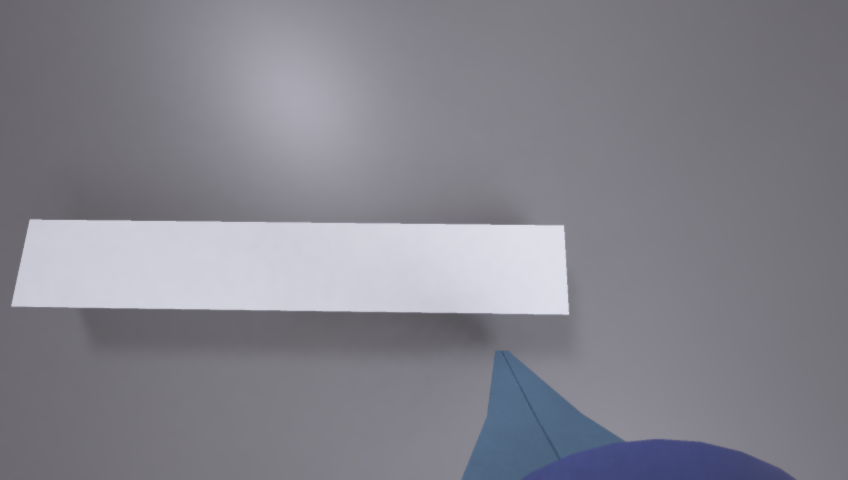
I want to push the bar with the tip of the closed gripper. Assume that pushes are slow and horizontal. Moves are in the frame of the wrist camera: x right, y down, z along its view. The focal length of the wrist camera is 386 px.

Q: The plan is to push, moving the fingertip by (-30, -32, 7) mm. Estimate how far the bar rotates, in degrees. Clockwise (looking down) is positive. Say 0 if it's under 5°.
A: -11

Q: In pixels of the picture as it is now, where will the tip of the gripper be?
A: (416, 263)
